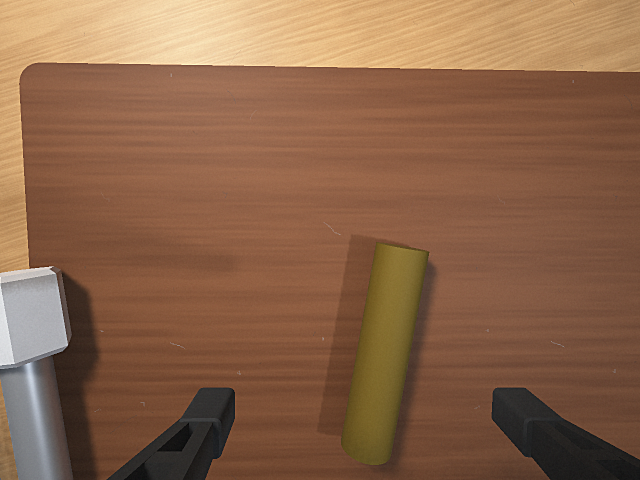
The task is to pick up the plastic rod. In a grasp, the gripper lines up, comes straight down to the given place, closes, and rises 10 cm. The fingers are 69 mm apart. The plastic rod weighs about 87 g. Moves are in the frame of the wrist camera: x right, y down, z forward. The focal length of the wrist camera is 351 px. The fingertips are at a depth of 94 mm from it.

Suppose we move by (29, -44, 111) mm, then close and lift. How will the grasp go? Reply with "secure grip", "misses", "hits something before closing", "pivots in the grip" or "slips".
slips

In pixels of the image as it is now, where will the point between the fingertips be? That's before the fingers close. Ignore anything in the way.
(390, 239)
